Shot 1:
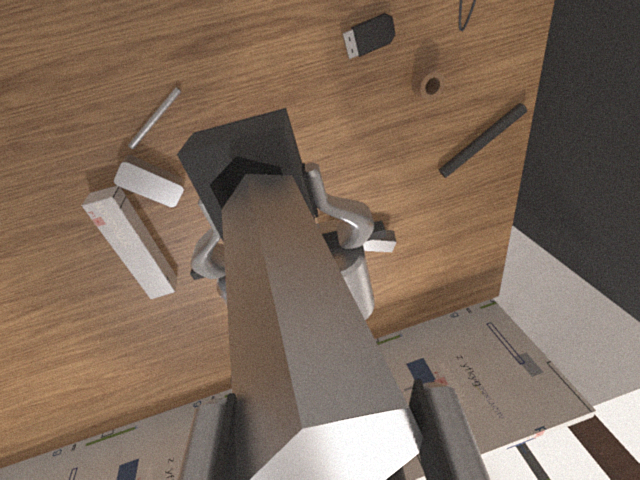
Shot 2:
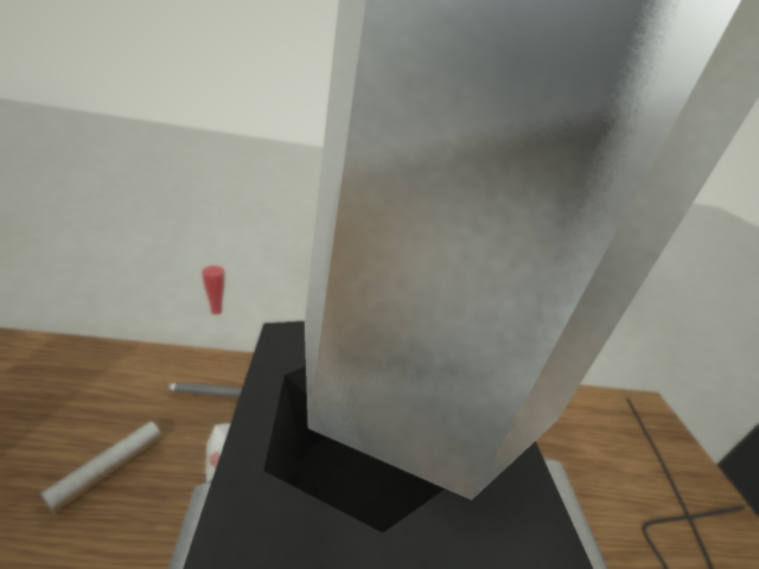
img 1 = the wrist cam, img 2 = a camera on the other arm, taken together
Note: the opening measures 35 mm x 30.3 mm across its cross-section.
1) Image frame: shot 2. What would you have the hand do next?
Swing the grasped insert's back end 12° to the left, pivoting on its tip. Turn it 7° clockwise, as seen from its back end. Move the grasped insert 7 mm to the left and 3 mm further from the camera. Then push it straight in.
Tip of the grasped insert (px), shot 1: (266, 210)
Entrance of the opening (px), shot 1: (252, 194)
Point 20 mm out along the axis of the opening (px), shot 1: (246, 220)
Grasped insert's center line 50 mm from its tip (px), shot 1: (291, 294)
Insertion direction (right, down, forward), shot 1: [-0.05, -0.60, 0.80]
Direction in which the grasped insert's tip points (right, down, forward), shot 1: [-0.26, -0.54, 0.80]
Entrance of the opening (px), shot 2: (376, 410)
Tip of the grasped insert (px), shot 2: (422, 368)
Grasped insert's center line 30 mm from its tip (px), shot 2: (500, 129)
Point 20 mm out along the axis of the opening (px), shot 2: (369, 300)
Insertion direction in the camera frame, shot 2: [0.03, 0.85, 0.52]
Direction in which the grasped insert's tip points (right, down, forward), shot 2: [-0.18, 0.84, 0.51]
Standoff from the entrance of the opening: 11 mm
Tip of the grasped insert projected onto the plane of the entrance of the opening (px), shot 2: (420, 424)
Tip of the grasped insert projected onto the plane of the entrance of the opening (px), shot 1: (268, 196)
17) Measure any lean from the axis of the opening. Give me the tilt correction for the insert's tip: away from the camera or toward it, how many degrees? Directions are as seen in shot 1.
Toward the camera, 6°
